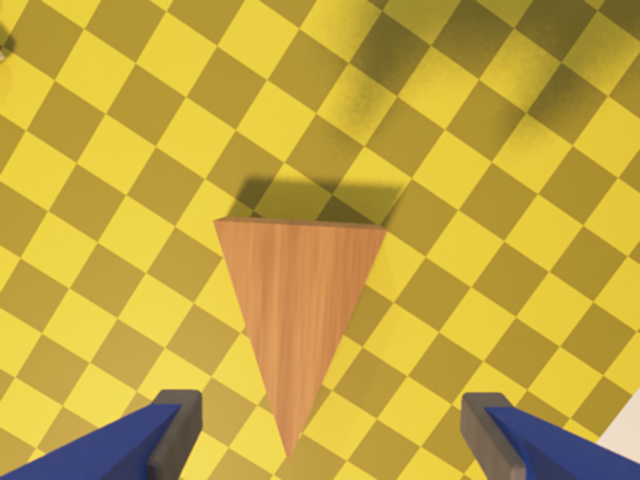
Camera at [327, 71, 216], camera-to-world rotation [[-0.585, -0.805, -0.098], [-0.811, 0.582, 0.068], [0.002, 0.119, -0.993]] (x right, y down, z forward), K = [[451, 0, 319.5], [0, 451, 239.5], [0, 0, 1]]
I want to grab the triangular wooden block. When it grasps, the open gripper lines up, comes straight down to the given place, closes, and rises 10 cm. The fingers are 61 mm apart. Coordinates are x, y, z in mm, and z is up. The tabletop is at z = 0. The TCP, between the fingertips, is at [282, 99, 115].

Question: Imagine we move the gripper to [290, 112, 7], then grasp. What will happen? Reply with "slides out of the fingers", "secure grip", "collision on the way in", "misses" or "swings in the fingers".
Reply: secure grip
